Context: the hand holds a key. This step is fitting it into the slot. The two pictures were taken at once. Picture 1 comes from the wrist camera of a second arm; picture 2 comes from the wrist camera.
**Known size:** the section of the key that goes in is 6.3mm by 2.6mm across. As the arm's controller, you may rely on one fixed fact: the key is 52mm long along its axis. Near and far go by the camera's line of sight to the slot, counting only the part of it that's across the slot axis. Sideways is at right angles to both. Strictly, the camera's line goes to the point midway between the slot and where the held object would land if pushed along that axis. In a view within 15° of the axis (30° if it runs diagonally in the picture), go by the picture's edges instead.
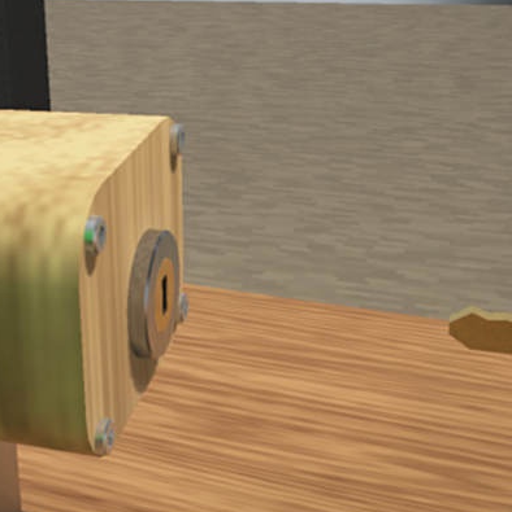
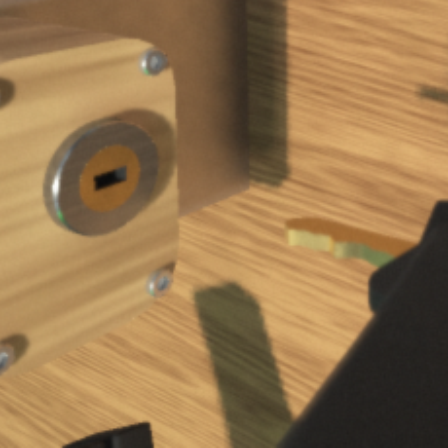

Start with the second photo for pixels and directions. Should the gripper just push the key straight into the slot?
Yes. It's lined up and straight, so slide it straight in.
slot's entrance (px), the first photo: [164, 294]
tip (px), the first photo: [449, 324]
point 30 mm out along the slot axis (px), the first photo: [355, 314]
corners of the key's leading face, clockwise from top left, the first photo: [449, 315], [449, 326], [448, 333], [449, 322]
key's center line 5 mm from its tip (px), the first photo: [485, 328]
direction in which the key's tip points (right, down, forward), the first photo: [-0.92, -0.07, 0.39]
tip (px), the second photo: [288, 227]
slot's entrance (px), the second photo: [110, 178]
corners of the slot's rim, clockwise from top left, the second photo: [93, 176], [126, 165], [126, 180], [94, 191]
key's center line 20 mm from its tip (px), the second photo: [385, 253]
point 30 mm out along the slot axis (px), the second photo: [229, 210]
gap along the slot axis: 43 mm
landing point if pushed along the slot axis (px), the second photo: [110, 178]
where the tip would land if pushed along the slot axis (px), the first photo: [164, 294]
